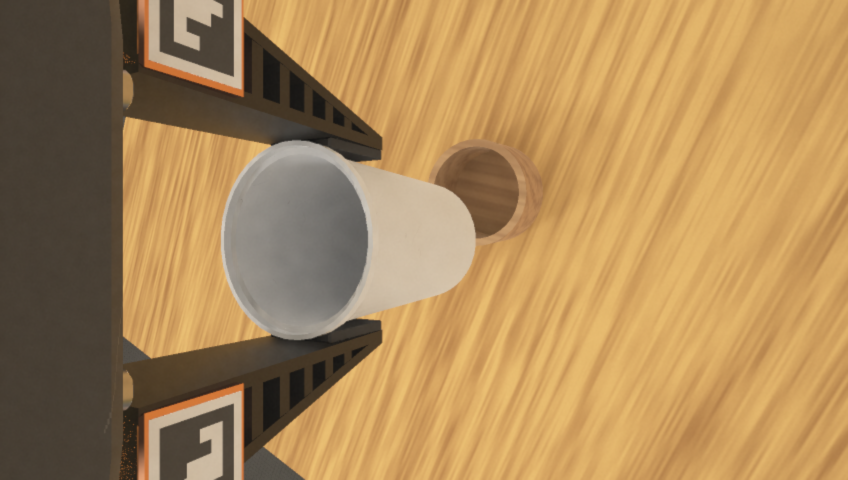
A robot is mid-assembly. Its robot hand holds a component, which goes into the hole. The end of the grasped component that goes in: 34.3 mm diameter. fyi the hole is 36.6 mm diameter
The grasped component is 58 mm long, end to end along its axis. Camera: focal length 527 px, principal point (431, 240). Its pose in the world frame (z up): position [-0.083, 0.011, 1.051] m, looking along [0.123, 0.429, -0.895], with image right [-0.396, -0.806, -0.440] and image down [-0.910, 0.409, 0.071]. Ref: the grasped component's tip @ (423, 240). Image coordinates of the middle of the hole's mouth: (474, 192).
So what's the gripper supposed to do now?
Tilt the component's back end 4.1° down in the image, pivoting on its leading end. Move the component 15.2 mm up in the image and 3.7 mm away from the camera. Then guide it straight in.
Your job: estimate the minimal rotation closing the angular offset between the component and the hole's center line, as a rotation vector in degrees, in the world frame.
[0, -4, 0]
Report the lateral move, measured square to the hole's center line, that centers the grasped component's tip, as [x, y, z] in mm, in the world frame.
[15.5, -2.3, 0.0]
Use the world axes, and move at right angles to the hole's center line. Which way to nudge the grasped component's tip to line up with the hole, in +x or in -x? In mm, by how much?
+x, 15.5 mm
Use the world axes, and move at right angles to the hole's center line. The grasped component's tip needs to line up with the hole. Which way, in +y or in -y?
-y
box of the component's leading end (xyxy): [377, 184, 475, 296]
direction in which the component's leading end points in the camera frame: [0.47, 0.00, 0.88]
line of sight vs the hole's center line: 21.5°
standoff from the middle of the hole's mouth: 54.0 mm
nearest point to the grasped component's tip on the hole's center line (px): (409, 191)
